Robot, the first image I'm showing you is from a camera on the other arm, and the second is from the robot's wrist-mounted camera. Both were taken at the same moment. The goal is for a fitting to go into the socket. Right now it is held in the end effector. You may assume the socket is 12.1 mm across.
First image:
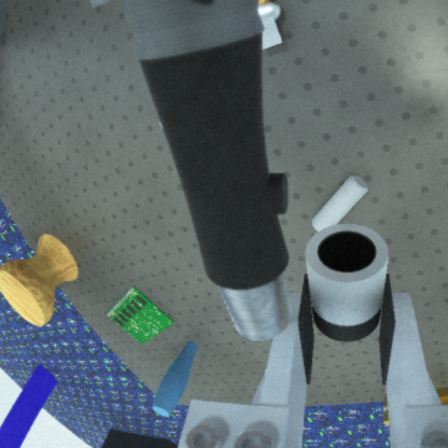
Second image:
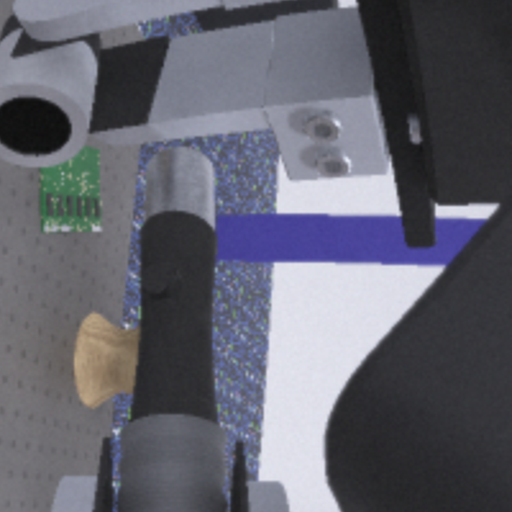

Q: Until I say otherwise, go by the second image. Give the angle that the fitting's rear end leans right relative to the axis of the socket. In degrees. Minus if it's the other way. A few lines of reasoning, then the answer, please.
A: Leading end at (180, 169)
50 mm back along its center line: (172, 466)
If it were straight, that would be at (172, 467)
The difference has a component of 0.4 px left
At about 8.14 px/mm, that's 0.4 / 8.14 = 0.0 mm
Its rear end leans asin(0.0 / 50) = 0° that way
Final answer: 0

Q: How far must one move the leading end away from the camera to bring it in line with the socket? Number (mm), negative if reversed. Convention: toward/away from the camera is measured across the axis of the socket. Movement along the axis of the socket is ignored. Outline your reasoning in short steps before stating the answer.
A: The second image: leading end at (180, 169), socket at (31, 127)
The first image: leading end at (262, 316), socket at (346, 250)
Let g be the gap along the axis, d the offset away from the second image's camera, and s the offset to the right in the second image
s ≈ 23.9 mm
In the second image it looks 1.6 mm out along the axis: 0.68 g + 0.73 d - 0.11 s = 1.6
In the first image it looks -15.0 mm across the axis (right is positive): -0.87 d - 0.49 s = -15.0
Solving: g = 2.2 mm, d = 3.8 mm
Final answer: -3.8

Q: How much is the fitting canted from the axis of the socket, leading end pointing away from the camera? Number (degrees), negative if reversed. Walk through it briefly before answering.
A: If it were straight, the fitting would be seen about 45° from end-on
It's seen about 44° from end-on
Its rear end leans 45 - 44 = 1° closer to the camera, so its leading end points farther from the camera
Final answer: 1
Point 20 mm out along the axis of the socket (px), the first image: (347, 170)
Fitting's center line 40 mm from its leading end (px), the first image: (207, 94)
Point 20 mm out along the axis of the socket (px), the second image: (11, 223)
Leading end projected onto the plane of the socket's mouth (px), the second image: (180, 160)
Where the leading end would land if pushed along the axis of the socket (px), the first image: (264, 323)
